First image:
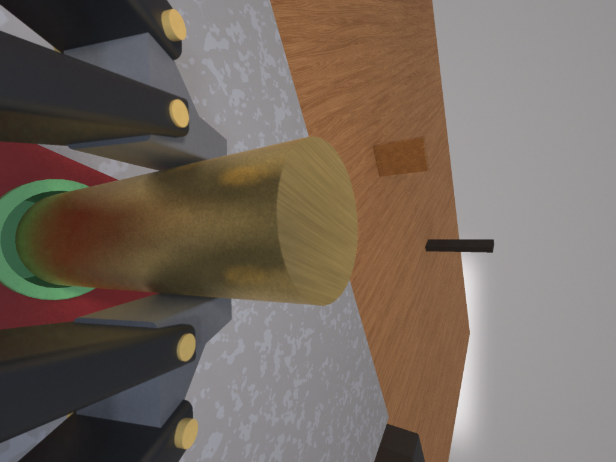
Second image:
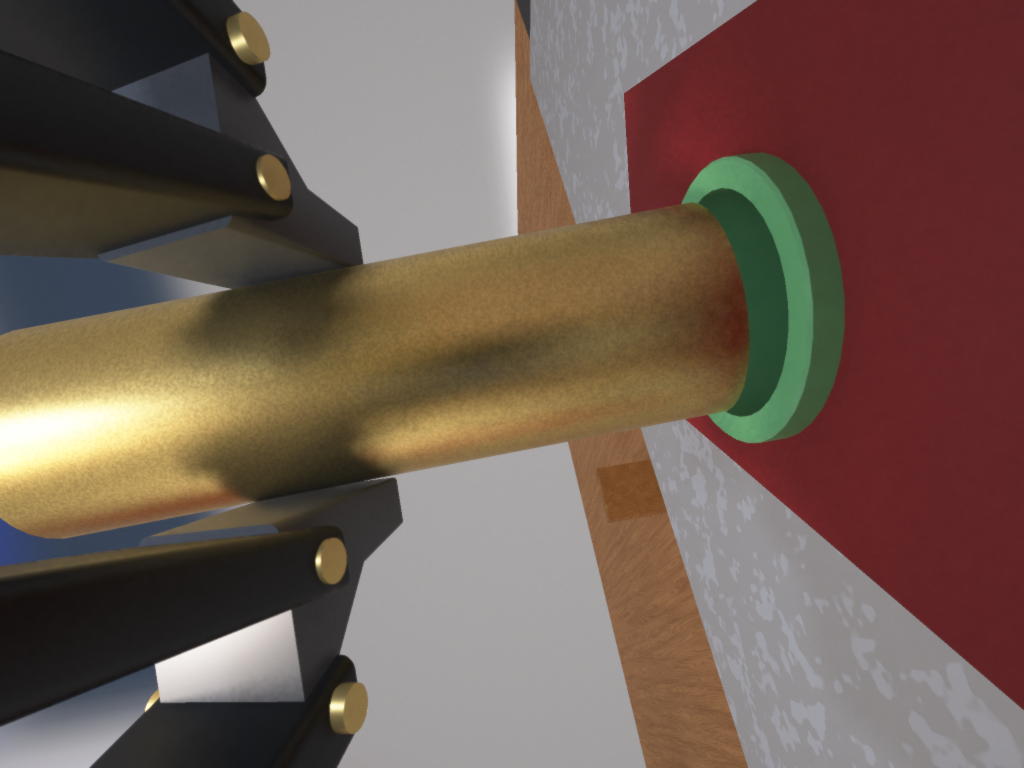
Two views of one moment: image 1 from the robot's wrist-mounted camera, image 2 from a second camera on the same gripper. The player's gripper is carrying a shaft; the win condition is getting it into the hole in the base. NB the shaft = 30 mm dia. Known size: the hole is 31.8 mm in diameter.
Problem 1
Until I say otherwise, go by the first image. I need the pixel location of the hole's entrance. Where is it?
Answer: (65, 239)
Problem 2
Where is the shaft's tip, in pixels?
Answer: (73, 239)
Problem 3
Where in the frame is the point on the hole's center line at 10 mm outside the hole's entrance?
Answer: (78, 239)
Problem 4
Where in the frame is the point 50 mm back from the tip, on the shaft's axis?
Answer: (172, 232)
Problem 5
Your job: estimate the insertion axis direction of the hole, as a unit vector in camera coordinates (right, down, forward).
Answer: [-0.83, 0.01, 0.56]
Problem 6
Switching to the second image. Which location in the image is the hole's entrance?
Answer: (722, 306)
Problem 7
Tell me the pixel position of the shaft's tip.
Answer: (699, 310)
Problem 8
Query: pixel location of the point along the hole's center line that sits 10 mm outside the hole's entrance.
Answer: (653, 316)
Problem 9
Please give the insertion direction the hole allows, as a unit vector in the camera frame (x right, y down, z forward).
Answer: [0.99, -0.16, 0.06]
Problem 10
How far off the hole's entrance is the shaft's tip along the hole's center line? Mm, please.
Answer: 2.8 mm
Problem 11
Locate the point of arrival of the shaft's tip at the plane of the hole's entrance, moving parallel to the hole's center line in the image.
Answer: (717, 307)
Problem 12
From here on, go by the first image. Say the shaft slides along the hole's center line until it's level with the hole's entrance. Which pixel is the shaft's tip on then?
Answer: (70, 239)
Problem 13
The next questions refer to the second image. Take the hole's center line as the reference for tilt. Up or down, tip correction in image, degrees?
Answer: Down 2°
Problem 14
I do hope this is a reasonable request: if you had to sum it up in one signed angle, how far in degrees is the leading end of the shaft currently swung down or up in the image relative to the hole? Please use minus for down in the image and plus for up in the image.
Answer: +2°
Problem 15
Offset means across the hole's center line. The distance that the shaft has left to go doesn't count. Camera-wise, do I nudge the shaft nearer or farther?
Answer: nearer
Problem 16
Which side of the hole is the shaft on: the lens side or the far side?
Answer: the far side
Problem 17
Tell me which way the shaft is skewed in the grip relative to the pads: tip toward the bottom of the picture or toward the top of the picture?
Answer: up
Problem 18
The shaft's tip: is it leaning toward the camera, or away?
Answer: toward
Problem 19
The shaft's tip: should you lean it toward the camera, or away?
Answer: away
